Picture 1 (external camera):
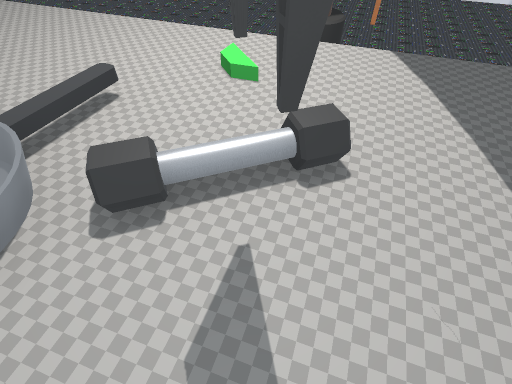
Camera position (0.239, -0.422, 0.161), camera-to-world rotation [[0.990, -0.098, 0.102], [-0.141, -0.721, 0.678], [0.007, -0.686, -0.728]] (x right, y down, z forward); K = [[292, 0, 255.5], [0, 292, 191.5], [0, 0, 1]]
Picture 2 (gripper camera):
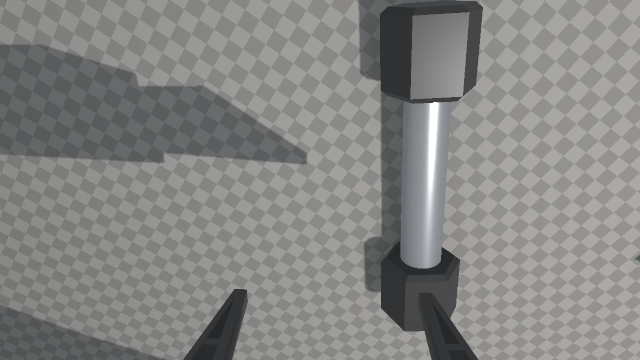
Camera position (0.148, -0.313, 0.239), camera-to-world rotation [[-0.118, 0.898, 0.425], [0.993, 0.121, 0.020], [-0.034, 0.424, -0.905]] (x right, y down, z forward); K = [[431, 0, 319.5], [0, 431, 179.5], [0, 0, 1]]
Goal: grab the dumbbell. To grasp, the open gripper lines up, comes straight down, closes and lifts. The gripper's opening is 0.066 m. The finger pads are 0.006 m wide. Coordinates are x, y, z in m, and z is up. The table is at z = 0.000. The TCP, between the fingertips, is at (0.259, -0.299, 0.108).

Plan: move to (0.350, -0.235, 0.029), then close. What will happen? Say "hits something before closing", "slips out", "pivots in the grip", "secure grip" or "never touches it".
never touches it
